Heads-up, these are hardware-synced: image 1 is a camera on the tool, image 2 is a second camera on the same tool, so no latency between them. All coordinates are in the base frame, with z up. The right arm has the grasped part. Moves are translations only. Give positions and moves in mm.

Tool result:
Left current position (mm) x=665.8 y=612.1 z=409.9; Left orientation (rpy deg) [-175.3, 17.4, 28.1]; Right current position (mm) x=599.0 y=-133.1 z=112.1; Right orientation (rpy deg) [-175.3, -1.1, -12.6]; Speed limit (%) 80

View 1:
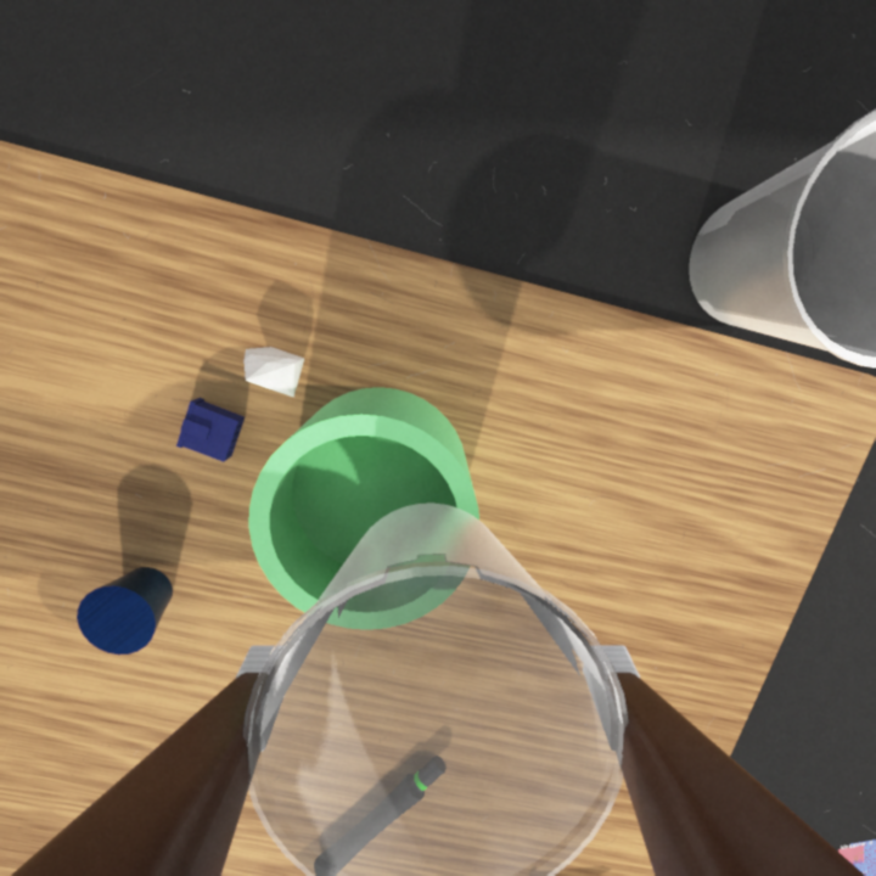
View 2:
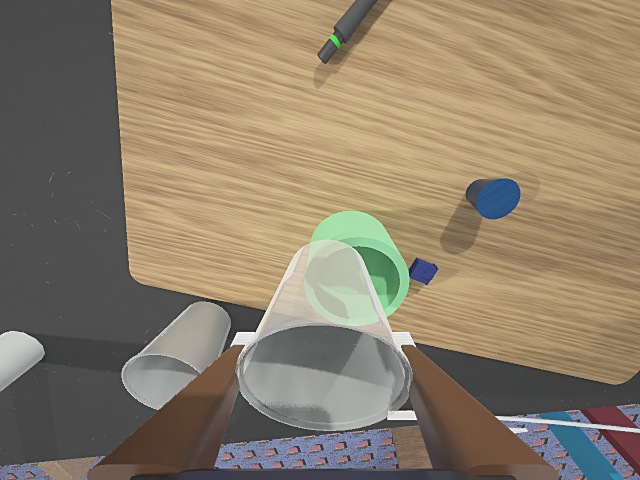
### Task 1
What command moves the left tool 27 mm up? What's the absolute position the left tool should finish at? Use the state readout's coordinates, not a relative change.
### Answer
x=665.8 y=612.1 z=436.9

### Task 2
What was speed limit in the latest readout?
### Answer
80%
